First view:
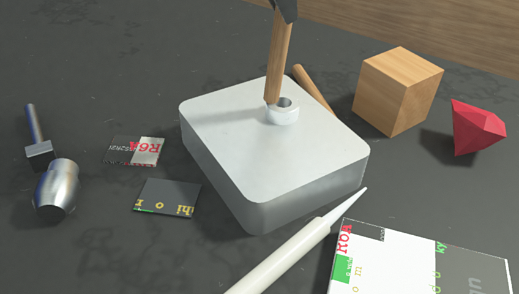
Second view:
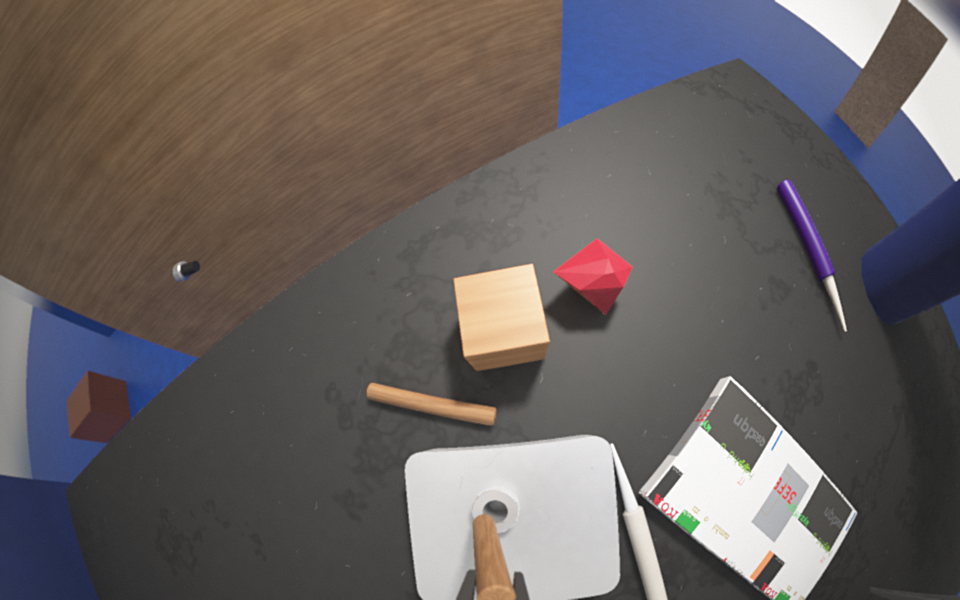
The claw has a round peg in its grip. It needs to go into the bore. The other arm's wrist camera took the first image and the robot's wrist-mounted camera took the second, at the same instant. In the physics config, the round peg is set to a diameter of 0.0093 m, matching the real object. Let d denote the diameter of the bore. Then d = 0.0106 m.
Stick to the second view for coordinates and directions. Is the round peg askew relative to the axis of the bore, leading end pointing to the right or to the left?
left

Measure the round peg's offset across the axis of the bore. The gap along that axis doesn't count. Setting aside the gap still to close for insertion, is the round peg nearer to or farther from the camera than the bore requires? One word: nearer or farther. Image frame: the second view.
farther

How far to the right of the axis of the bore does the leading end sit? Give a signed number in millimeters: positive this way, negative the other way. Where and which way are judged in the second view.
-2.7

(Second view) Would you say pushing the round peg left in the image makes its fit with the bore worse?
Yes
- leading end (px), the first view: (270, 99)
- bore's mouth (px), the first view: (282, 102)
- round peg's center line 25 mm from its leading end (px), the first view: (276, 65)
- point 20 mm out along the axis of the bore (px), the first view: (285, 72)
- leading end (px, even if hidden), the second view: (483, 523)
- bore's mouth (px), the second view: (495, 511)
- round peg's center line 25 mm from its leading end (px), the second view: (486, 543)
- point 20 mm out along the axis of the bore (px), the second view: (490, 524)
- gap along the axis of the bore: 0.8 mm
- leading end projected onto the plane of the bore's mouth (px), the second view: (483, 523)
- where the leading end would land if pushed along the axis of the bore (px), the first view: (270, 100)

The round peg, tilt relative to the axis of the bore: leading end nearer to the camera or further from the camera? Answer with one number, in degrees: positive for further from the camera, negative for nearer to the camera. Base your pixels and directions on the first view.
8

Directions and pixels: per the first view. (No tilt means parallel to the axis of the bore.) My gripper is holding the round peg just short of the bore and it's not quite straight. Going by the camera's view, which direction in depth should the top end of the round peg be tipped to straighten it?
Away from the camera

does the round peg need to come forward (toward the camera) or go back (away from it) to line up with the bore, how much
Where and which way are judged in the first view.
forward, 1.3 mm
